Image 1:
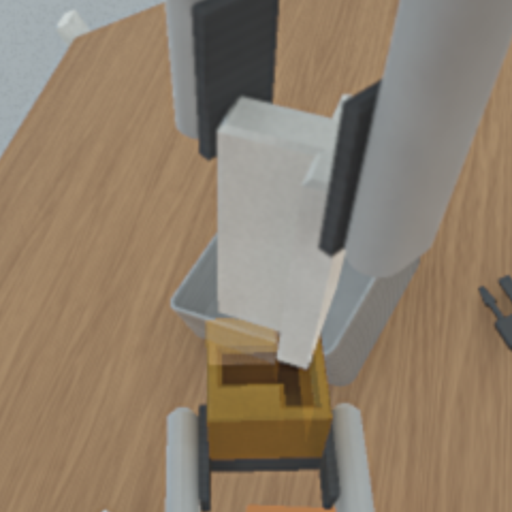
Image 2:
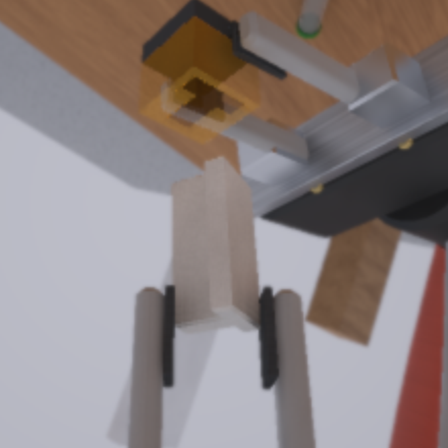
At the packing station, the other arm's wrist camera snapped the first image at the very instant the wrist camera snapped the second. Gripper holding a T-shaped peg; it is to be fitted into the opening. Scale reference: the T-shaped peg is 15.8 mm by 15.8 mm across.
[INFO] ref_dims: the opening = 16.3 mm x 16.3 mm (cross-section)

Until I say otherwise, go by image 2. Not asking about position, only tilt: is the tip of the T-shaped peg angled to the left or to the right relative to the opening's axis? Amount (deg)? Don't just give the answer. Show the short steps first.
Tip at (207, 179)
30 mm back along its center line: (212, 299)
If it were straight, that would be at (207, 298)
The difference has a component of 4.4 px to the right
At about 4.7 px/mm, that's 4.4 / 4.7 = 0.9 mm
Its rear end leans asin(0.9 / 30) = 2° that way, so its tip points to the left
Answer: left, 2°

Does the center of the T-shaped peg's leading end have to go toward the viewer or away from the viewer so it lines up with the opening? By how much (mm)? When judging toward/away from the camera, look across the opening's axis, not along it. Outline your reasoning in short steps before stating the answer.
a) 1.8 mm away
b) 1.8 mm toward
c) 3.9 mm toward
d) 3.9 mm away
Image 2: tip at (207, 179), opening at (198, 110)
Image 1: tip at (272, 313), opening at (266, 365)
Let g be the gap along the axis, d the offset away from image 2's camera, and s the offset to the right in image 2
s ≈ 2.0 mm
In image 2 it looks 16.3 mm out along the axis: 0.78 g + 0.63 d - 0.01 s = 16.3
In image 1 it looks 8.1 mm out along the axis: 0.53 g - 0.64 d - 0.56 s = 8.1
Solving: g = 19.5 mm, d = 1.8 mm
Answer: b

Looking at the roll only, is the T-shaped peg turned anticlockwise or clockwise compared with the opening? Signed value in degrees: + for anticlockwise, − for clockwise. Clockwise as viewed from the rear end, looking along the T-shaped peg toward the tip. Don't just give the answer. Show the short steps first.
Across its tip, its midline runs from (180, 187) to (235, 171)
Matched to the opening, that would run from (187, 191) to (227, 166)
So it's rolled about 23° clockwise
Answer: -23

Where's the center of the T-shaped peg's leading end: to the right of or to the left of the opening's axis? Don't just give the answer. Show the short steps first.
Tip at (207, 179), opening at (198, 110)
Gap along the axis ≈ 19.6 mm
Pushed straight in, it lands at (206, 114)
Its miss has a component of 7.9 px to the right
Scale that way ≈ 3.95 px/mm
Offset = 7.9 / 3.95 = 2.0 mm
Answer: right
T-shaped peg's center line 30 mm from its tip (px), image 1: (290, 167)
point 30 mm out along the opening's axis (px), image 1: (275, 256)
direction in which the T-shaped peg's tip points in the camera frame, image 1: [0.01, 0.56, 0.83]
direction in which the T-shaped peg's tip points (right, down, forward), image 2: [-0.01, -0.87, 0.50]
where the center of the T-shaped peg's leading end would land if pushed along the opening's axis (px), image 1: (267, 377)
